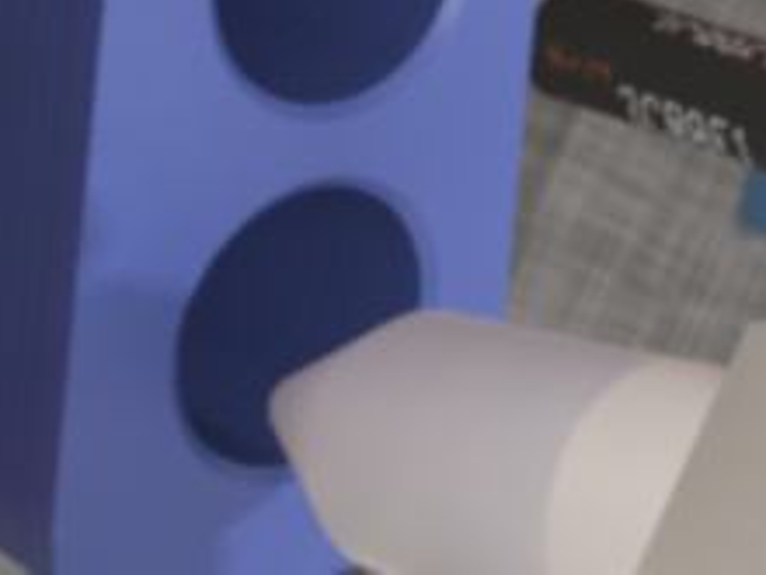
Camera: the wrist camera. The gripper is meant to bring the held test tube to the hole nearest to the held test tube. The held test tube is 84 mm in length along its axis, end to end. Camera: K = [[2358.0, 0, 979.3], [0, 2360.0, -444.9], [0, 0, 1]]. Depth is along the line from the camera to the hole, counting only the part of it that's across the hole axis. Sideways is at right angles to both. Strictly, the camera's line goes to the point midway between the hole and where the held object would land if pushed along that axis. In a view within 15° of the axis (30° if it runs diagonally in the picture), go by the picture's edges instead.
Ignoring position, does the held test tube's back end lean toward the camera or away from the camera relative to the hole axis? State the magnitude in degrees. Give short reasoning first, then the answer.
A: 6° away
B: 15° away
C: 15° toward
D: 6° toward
If it were straight, the held test tube would be seen about 40° from end-on
It's seen about 34° from end-on
Its back end leans 40 - 34 = 6° toward the camera, so its tip points away from the camera
So: D
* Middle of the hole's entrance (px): (311, 329)
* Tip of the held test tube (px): (295, 405)
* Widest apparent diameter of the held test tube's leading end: 64 px
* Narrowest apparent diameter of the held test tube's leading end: 48 px
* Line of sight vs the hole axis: 40°
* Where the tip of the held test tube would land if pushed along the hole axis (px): (274, 393)
